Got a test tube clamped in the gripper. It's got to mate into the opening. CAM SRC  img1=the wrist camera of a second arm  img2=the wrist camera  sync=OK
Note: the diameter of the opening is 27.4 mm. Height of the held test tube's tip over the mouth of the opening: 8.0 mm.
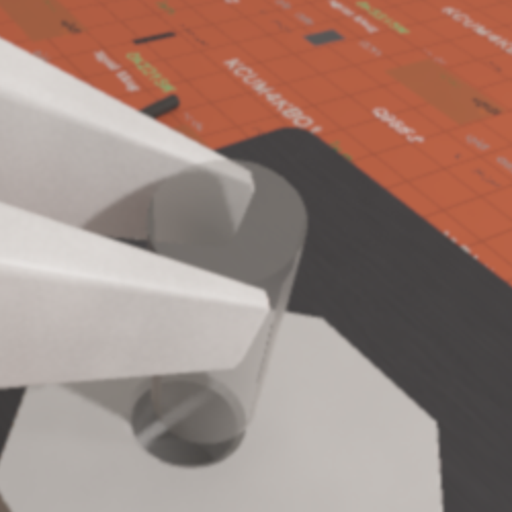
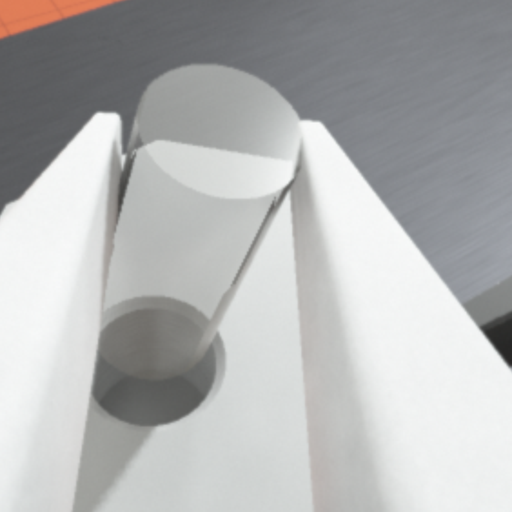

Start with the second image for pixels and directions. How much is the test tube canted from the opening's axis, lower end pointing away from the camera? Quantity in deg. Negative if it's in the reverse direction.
+6.5
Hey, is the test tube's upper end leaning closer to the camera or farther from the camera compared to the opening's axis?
Closer
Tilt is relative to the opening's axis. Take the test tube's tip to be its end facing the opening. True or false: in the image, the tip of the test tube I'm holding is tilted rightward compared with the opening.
False
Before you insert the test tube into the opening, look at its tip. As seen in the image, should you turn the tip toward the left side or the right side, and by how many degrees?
The right side, 10.8 degrees
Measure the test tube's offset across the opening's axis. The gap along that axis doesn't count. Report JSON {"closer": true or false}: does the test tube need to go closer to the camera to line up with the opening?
{"closer": true}
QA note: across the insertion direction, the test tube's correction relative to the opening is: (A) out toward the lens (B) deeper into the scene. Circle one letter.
A
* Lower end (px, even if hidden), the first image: (205, 396)
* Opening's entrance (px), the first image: (185, 417)
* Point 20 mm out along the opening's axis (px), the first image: (195, 364)
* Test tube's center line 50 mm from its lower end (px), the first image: (220, 265)
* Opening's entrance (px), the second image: (151, 358)
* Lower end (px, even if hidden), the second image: (150, 320)
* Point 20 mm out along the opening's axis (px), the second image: (149, 302)
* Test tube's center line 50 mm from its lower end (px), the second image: (205, 174)
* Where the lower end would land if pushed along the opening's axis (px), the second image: (150, 341)
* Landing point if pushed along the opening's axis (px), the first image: (200, 416)
